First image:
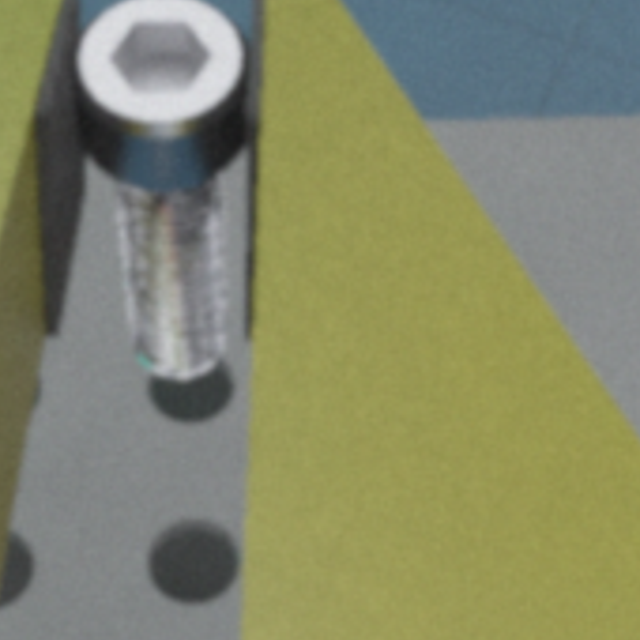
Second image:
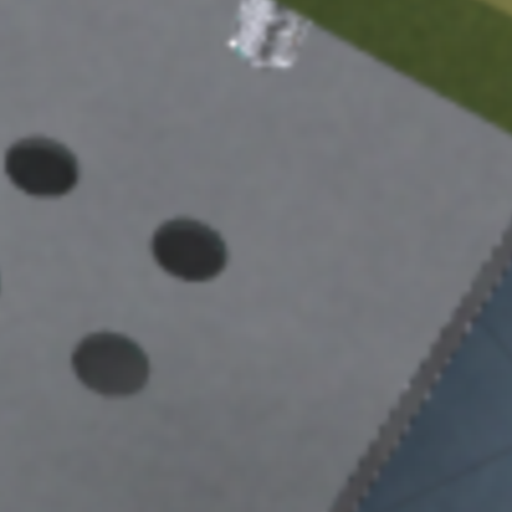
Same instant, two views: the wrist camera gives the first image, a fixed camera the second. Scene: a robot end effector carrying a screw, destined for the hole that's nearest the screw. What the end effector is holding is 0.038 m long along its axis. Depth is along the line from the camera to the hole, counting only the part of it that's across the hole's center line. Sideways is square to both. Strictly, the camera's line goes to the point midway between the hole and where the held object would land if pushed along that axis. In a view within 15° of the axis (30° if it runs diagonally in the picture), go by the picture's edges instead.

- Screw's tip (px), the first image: [179, 338]
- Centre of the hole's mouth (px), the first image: [193, 561]
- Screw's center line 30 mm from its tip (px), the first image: [165, 126]
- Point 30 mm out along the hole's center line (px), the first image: [184, 406]
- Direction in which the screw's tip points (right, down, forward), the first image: [-0.01, 0.59, 0.81]
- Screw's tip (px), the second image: [263, 42]
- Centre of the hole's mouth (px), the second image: [189, 249]
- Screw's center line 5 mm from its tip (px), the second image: [273, 17]
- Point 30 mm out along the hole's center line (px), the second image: [234, 103]
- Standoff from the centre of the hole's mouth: 42.8 mm
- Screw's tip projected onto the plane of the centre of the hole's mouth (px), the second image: [197, 255]
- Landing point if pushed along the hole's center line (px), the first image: [193, 571]

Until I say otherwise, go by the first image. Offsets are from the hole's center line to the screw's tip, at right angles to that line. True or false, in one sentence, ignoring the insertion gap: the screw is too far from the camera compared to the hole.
False, it is not too far from the camera.

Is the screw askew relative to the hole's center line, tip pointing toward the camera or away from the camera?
Away

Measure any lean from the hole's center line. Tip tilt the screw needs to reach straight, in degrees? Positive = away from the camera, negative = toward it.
-3°

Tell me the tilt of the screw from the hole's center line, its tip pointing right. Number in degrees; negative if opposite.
0

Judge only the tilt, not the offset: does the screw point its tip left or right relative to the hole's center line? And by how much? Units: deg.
0°
